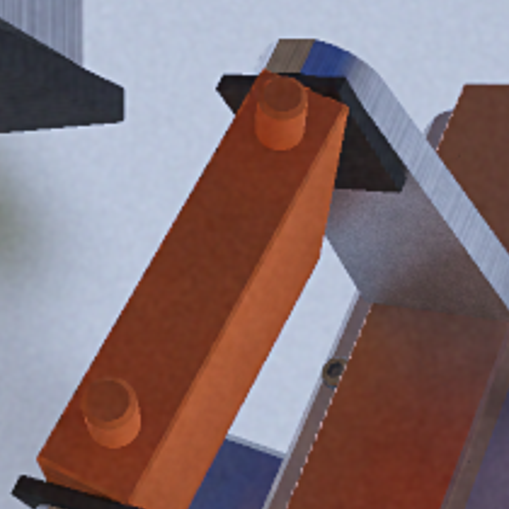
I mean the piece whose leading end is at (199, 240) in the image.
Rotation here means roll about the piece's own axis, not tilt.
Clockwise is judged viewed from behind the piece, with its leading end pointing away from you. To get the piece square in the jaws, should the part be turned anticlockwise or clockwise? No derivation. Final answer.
clockwise
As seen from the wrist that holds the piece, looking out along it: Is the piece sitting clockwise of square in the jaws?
no
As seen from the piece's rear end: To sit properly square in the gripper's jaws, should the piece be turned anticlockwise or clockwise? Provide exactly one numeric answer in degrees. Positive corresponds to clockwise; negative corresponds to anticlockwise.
4
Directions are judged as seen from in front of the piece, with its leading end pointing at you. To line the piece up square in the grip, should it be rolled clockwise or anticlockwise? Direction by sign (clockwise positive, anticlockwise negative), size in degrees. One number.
-4
